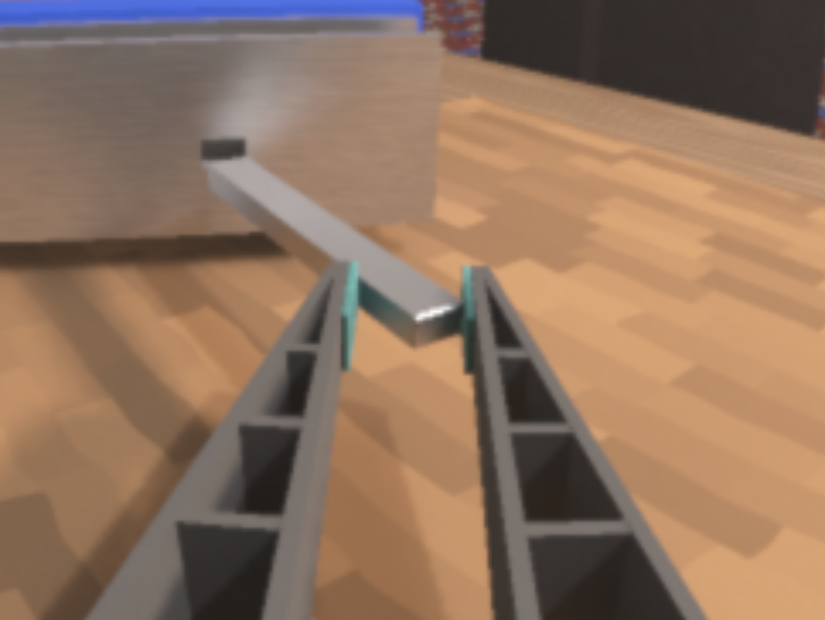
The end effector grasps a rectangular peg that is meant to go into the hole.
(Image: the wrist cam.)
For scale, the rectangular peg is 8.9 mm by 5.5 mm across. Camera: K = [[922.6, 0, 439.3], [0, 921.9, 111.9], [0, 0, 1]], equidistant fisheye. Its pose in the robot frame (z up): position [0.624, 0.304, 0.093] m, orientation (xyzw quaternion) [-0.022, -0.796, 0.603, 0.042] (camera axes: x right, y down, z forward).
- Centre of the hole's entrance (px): (224,153)
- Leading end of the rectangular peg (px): (227,171)
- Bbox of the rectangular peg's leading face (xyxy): [207, 156, 246, 187]
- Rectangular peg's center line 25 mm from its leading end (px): (279,210)
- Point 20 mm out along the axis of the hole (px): (229,184)
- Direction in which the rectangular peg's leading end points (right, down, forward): [-0.59, -0.24, 0.77]
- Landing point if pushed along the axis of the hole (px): (225,158)
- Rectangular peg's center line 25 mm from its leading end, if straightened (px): (234,216)
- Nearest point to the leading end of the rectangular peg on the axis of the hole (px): (226,166)

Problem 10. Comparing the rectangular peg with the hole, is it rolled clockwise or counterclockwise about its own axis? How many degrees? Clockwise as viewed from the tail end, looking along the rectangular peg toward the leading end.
0 degrees

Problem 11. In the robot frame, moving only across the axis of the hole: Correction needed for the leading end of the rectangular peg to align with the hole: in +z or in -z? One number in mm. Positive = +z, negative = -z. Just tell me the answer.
+1.3

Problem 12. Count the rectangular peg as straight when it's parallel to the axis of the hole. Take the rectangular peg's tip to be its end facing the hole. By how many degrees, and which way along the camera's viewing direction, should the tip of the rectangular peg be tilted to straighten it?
2° away from the camera

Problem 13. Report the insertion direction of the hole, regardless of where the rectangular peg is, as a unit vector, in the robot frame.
[0.18, -0.98, 0.00]

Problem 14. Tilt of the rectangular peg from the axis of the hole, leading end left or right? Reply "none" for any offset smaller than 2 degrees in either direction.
Left

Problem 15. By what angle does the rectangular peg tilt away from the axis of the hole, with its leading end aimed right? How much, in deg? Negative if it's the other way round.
-20

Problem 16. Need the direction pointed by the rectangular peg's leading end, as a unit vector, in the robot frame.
[0.52, -0.86, 0.00]

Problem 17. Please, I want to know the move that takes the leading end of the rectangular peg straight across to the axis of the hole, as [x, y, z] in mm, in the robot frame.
[0.2, 0.0, 1.3]
